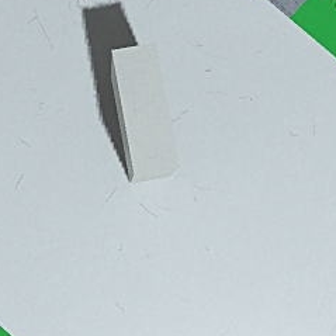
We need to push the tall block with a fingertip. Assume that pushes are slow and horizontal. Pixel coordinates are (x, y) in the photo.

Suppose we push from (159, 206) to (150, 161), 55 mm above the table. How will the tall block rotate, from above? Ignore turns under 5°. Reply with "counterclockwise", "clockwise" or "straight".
straight
